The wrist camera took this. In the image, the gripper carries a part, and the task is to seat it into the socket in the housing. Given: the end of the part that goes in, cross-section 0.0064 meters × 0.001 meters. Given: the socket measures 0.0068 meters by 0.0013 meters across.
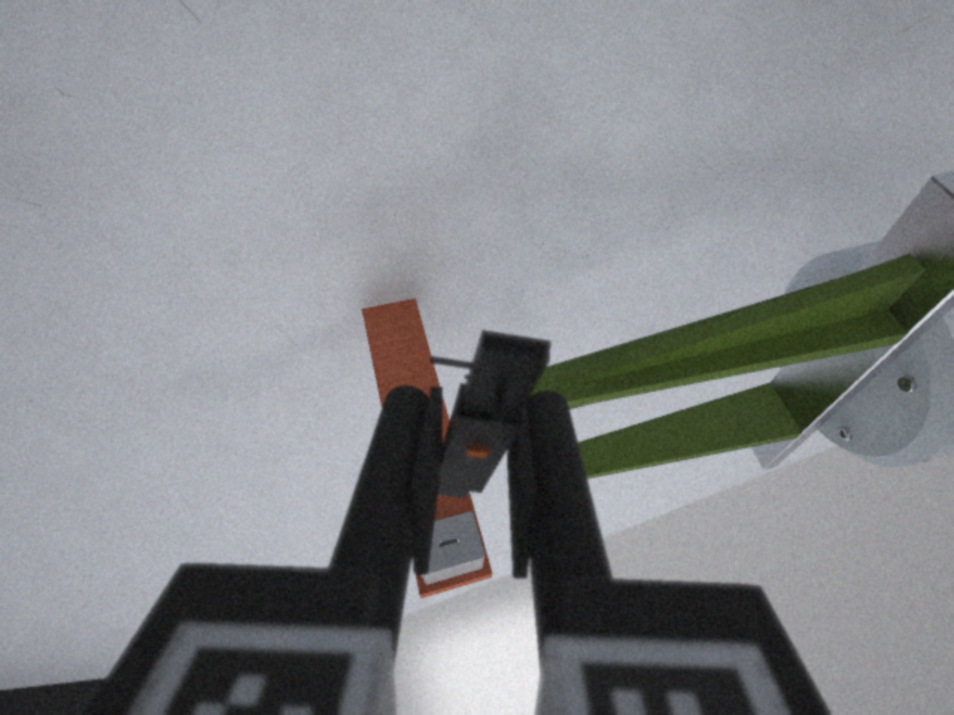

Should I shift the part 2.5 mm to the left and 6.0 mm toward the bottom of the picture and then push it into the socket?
Not yet. That move goes the wrong way. Tilt the part's rear end 8° to the left and 3° toward the top of the picture, pivoting on its leading end. Twist it 20° anticlockwise, as seen from its rear end. Shift the part 2.5 mm to the left and 6.0 mm toward the top of the picture. Then guide it straight in.
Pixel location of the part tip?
(451, 494)
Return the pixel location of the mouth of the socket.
(448, 542)
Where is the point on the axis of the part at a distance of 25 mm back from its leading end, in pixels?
(468, 455)
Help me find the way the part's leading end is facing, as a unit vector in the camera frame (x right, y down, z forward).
[-0.16, 0.51, 0.85]
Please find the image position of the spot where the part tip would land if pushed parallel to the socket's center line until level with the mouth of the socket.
(455, 561)
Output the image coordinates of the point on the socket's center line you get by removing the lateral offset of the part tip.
(441, 468)
